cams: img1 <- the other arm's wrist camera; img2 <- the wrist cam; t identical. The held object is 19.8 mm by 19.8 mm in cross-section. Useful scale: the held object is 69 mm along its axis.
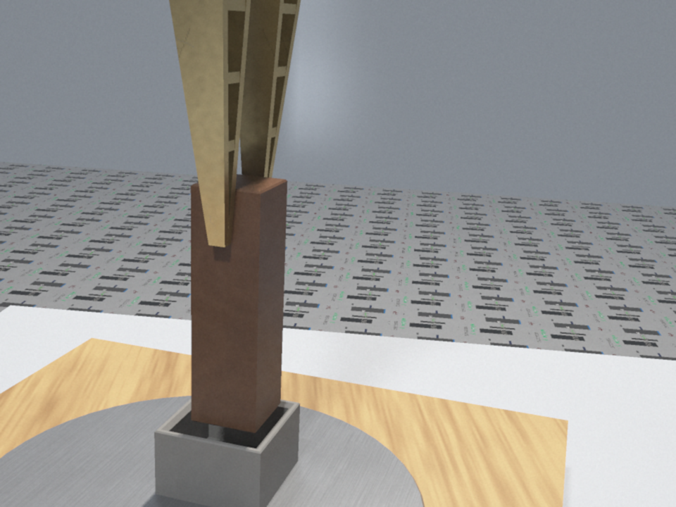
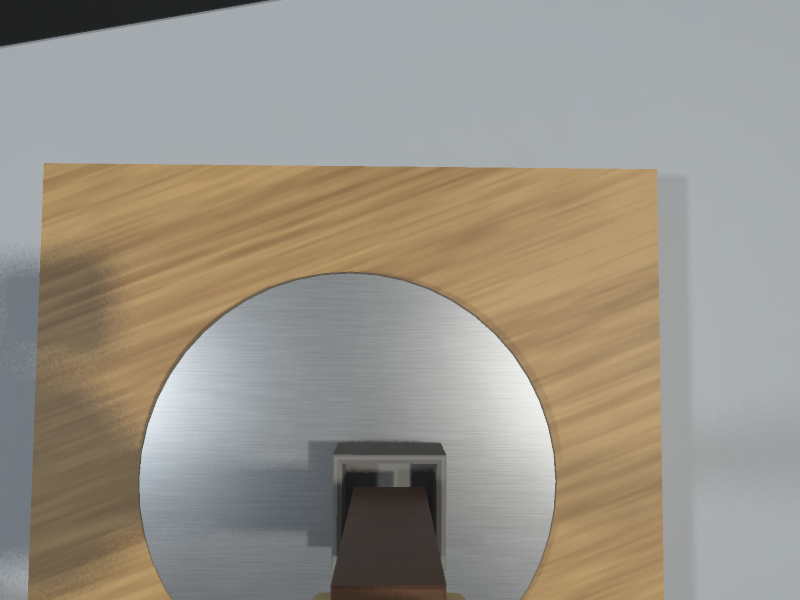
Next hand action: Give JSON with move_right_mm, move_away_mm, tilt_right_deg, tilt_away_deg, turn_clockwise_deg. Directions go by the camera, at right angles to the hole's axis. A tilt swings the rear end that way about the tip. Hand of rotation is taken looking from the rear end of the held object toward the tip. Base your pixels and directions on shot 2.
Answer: {"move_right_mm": 0.0, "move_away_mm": -2.1, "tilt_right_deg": 0, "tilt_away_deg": 0, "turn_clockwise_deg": 0}
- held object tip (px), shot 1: [237, 412]
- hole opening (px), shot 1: [230, 415]
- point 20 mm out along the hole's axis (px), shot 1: [231, 353]
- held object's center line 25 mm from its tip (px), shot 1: [238, 333]
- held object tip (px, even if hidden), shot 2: [389, 522]
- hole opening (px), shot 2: [389, 513]
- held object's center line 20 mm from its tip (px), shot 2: [389, 546]
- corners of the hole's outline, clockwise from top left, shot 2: [341, 464], [437, 464], [436, 561], [340, 561]
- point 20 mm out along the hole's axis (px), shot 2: [389, 535]
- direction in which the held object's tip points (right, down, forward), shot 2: [-0.02, 0.05, 1.00]
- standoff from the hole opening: 0.0015 m
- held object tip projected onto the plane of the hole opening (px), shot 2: [389, 520]
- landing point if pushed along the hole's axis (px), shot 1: [237, 417]
